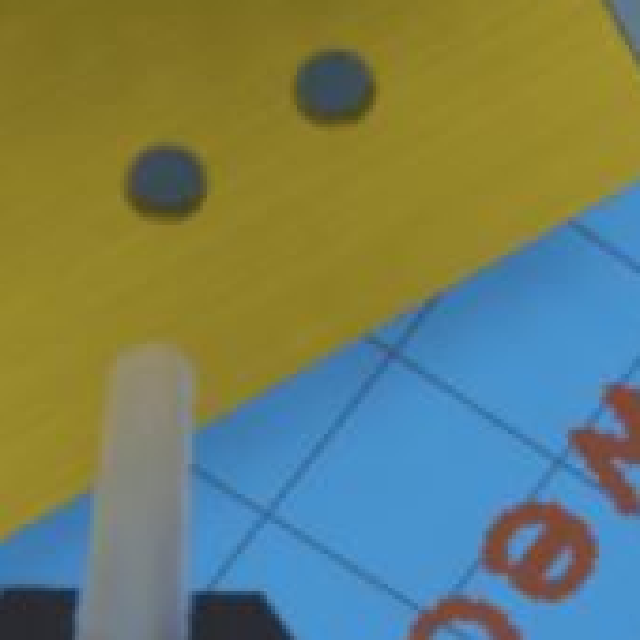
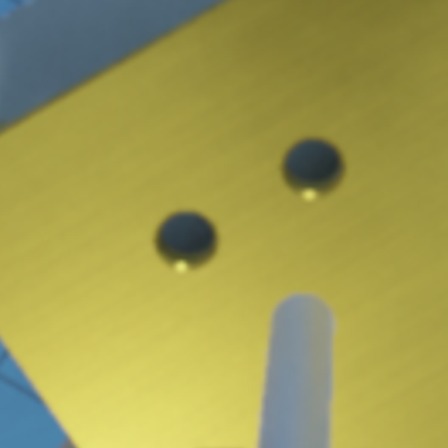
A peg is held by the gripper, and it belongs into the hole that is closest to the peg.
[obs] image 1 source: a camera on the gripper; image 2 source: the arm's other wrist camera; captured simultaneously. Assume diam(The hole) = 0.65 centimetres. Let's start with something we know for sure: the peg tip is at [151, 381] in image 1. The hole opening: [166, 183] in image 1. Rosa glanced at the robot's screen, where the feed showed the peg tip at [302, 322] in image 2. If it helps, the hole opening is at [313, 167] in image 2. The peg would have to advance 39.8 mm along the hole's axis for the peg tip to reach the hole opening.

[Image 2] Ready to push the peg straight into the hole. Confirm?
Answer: Yes. It's lined up and straight, so guide it straight in.
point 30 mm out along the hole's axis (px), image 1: [156, 323]
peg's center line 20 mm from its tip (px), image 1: [140, 530]
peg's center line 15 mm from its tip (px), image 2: [296, 404]
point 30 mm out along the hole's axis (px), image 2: [305, 276]
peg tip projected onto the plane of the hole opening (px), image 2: [313, 168]
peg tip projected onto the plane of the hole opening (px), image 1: [166, 182]
